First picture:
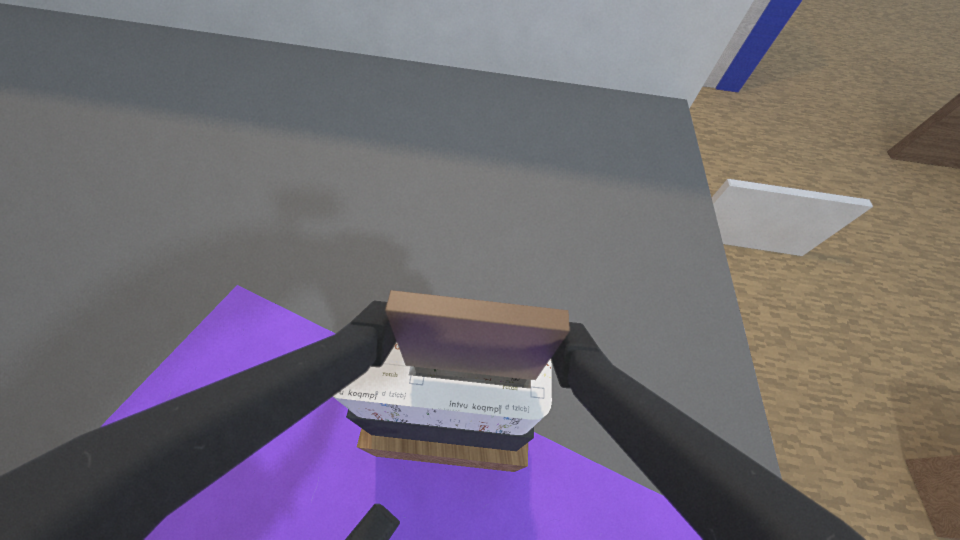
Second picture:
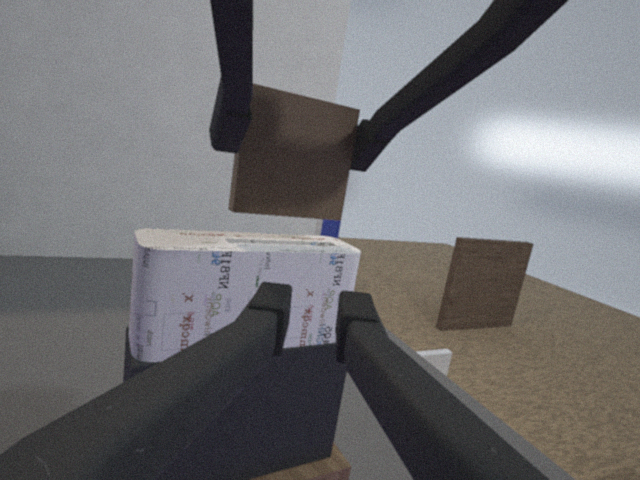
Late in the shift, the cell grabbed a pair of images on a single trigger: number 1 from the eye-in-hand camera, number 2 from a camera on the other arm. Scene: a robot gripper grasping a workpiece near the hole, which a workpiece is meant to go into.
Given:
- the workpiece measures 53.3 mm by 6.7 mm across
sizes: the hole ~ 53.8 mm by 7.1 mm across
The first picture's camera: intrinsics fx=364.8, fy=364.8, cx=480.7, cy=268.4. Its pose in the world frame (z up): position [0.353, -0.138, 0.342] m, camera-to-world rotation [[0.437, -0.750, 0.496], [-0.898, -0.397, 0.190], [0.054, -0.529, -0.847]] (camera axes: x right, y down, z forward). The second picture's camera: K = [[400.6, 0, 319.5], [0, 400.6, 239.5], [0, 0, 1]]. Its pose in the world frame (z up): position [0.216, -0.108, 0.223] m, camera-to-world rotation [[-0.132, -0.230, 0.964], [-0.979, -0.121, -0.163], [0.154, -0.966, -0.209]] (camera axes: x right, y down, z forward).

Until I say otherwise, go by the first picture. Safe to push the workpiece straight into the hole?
Yes. It's lined up and straight, so push it straight in.
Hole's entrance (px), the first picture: (470, 373)
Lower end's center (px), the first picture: (471, 365)
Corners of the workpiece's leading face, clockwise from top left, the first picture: (408, 350), (535, 364), (535, 380), (405, 365)
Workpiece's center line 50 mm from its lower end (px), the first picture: (478, 312)
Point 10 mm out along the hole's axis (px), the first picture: (471, 367)
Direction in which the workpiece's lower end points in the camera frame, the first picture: [-0.06, 0.53, 0.84]
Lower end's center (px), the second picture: (287, 215)
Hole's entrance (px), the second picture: (284, 242)
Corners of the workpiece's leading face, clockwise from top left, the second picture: (228, 209), (334, 217), (341, 220), (232, 212)
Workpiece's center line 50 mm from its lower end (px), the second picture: (304, 101)
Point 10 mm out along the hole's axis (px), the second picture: (287, 221)
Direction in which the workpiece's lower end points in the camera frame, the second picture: [-0.16, 0.97, 0.20]
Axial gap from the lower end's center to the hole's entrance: 1.3 cm
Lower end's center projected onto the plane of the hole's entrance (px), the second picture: (284, 242)
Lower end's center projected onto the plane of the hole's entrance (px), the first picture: (470, 373)
